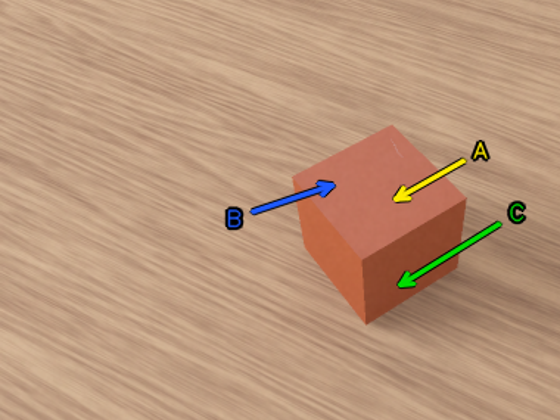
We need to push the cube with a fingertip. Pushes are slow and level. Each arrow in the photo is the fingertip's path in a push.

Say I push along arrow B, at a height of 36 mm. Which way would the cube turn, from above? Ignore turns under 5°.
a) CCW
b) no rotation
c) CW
c
